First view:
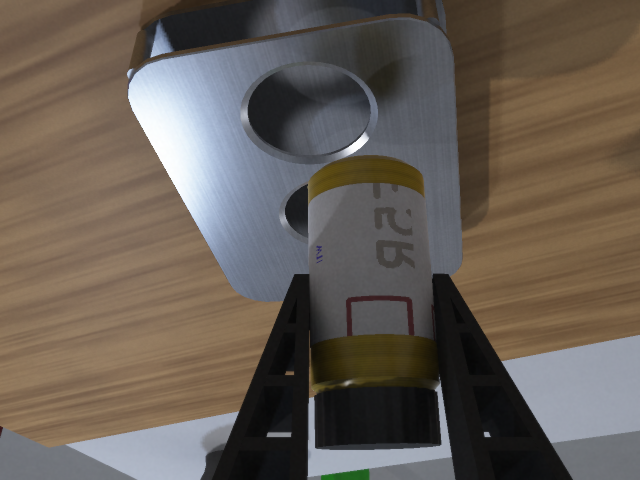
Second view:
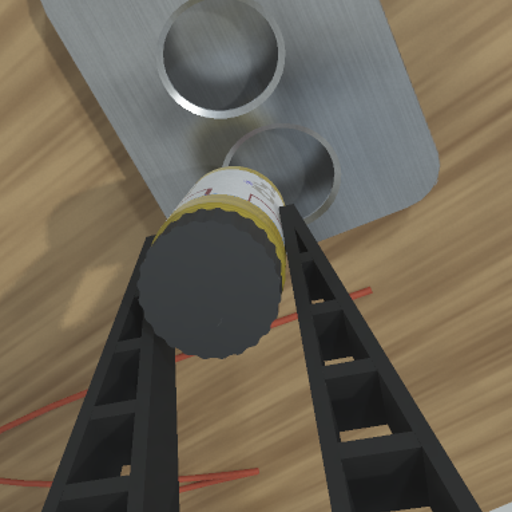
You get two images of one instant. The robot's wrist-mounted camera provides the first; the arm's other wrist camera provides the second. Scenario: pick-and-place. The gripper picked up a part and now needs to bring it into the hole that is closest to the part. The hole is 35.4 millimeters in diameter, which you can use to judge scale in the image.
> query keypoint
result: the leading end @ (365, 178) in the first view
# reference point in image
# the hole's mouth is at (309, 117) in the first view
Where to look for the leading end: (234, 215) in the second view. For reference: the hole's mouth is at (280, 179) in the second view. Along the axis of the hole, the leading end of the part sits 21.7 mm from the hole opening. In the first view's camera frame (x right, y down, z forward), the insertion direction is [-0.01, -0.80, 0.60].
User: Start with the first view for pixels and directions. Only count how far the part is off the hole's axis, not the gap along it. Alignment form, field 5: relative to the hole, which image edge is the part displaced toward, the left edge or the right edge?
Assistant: Right edge
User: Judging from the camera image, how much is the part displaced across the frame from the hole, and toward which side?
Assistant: 15 mm toward the right
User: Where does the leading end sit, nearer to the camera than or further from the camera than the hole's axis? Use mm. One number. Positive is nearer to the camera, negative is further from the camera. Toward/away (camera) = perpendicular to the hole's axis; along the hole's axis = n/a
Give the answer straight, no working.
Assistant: -3
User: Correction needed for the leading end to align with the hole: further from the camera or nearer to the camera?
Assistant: Nearer
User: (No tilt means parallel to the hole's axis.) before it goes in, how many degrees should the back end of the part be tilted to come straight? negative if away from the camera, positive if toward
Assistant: +17°
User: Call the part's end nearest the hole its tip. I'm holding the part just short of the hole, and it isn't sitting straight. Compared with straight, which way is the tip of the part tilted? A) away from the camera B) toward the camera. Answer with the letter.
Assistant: B
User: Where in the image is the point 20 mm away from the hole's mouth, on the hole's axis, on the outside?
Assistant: (309, 168)
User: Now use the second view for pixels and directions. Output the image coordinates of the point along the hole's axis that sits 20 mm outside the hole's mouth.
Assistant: (284, 207)
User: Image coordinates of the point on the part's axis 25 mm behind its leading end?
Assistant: (227, 236)
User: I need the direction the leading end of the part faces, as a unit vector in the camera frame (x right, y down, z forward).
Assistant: [0.17, -0.18, 0.97]
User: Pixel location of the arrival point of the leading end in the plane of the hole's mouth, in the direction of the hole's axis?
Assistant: (234, 184)
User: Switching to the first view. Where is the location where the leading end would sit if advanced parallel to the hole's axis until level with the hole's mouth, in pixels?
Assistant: (361, 121)
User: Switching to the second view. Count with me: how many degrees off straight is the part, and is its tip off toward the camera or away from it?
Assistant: 16 degrees, away from the camera.
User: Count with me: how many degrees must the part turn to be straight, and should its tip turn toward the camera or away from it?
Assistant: 16 degrees, toward the camera.
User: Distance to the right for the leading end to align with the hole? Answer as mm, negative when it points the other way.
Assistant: 15
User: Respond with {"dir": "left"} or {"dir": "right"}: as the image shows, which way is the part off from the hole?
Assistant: {"dir": "left"}
